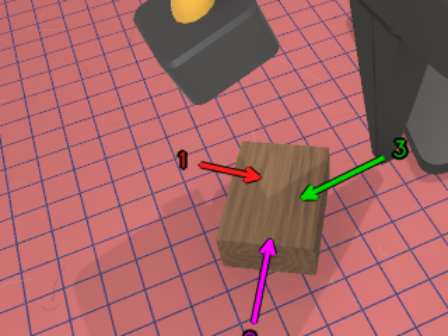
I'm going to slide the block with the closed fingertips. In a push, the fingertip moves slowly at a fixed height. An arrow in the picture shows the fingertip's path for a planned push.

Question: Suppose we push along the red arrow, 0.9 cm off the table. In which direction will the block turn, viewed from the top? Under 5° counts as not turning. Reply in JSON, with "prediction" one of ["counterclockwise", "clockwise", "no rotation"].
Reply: {"prediction": "clockwise"}
